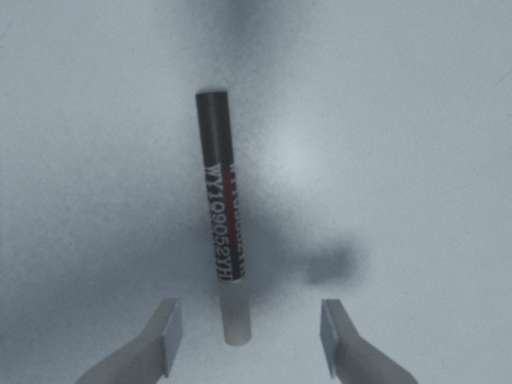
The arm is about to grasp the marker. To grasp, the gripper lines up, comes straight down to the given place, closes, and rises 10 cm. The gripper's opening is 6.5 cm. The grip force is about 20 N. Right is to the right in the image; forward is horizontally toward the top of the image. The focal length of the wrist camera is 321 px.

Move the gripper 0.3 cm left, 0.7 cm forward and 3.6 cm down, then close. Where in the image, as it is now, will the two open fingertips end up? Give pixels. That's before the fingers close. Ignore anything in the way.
[190, 268] and [303, 268]

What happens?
It's held firmly, and lifts cleanly.
